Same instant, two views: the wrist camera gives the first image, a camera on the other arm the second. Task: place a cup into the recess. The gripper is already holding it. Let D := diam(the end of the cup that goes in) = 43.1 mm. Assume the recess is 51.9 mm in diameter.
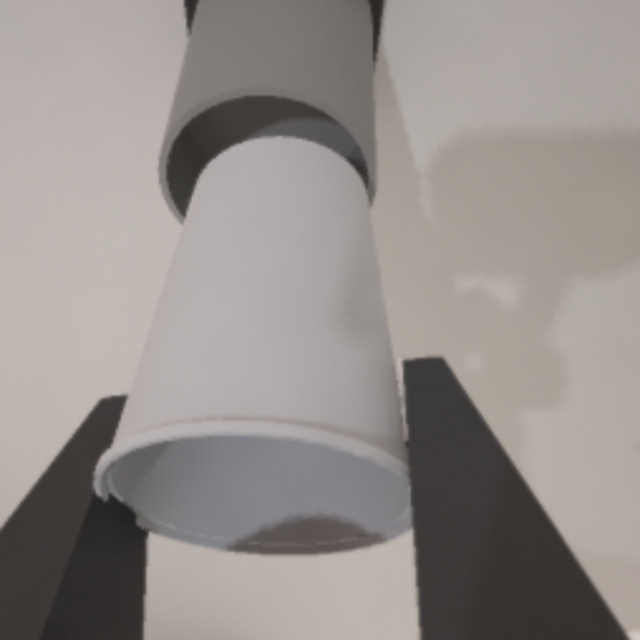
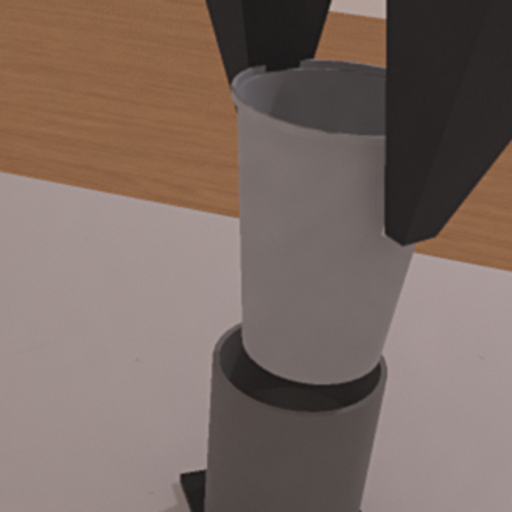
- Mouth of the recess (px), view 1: [266, 187]
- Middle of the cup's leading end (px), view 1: [280, 211]
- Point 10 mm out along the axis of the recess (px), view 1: [263, 214]
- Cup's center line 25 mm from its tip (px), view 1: [274, 289]
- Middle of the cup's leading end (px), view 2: [311, 341]
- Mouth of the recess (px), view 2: [300, 360]
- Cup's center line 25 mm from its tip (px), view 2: [322, 270]
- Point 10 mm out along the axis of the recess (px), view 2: [303, 334]
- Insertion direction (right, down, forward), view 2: [-0.07, 0.81, 0.59]
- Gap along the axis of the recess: 1.00 cm
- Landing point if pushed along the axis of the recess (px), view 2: [308, 367]
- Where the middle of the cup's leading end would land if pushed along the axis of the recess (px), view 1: [282, 184]

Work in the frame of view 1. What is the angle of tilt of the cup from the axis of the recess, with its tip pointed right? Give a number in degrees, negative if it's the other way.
0

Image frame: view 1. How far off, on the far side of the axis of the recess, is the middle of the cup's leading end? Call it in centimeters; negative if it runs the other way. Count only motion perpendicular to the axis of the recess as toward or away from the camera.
-0.15

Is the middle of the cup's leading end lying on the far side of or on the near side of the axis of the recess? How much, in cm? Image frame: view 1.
0.15 cm to the near side

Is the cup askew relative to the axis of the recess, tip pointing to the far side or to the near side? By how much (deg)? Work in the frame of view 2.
0°

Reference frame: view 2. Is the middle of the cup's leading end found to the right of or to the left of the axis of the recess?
Right

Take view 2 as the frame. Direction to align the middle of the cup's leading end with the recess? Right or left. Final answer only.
Left
